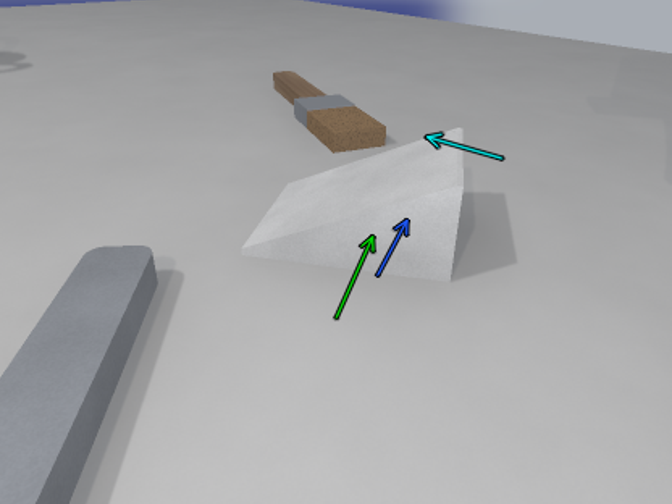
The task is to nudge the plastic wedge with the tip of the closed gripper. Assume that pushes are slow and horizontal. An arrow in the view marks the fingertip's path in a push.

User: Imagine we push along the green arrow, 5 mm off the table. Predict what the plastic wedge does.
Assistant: It slides along with almost no turn.
